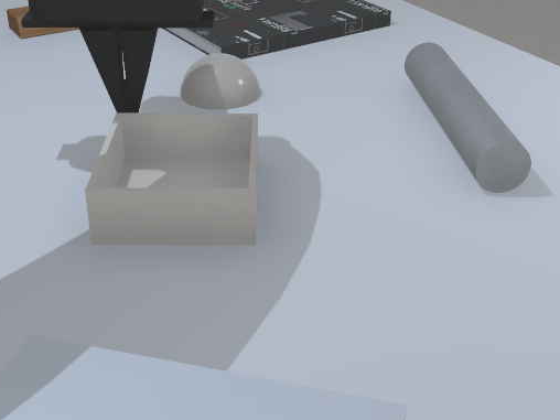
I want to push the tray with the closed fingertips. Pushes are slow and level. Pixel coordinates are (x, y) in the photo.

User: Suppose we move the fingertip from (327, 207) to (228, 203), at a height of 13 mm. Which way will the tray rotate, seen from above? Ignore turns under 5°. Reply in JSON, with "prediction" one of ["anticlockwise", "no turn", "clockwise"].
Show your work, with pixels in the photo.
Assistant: In the photo, it goes mostly left.
The center of mass is at (181, 181).
The push's line passes below the center of mass.
Pushing left, below the center of mass, turns it clockwise.
Answer: {"prediction": "clockwise"}
